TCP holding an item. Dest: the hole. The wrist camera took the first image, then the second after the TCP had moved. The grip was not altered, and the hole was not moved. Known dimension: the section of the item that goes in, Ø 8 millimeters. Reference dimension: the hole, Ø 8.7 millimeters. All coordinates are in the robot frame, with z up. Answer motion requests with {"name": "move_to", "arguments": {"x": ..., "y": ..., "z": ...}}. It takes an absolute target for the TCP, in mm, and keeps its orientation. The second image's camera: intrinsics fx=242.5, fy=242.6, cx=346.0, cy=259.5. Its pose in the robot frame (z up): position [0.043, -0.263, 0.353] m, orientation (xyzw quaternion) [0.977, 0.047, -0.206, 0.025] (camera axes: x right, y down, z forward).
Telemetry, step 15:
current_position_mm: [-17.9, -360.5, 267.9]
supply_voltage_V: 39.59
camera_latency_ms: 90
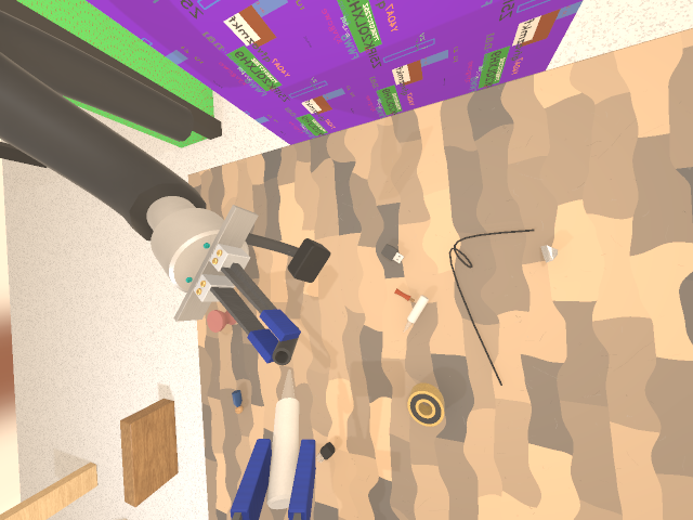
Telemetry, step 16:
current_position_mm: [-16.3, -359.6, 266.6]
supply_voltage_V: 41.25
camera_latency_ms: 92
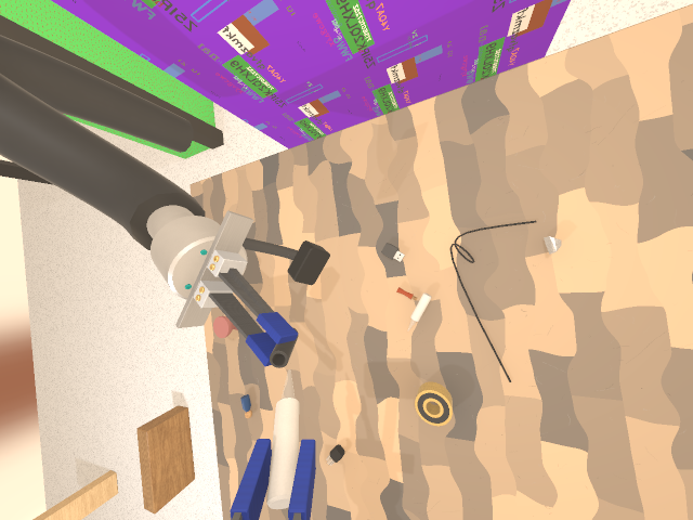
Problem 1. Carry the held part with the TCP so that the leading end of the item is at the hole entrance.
{"name": "move_to", "arguments": {"x": -28.0, "y": -358.0, "z": 262.5}}
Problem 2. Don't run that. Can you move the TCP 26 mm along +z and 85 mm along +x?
{"name": "move_to", "arguments": {"x": 68.7, "y": -359.6, "z": 292.6}}
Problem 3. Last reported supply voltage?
41.25 V
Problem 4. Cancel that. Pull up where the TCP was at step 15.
[-17.9, -360.5, 267.9]
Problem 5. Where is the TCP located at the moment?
[-16.3, -359.6, 266.6]
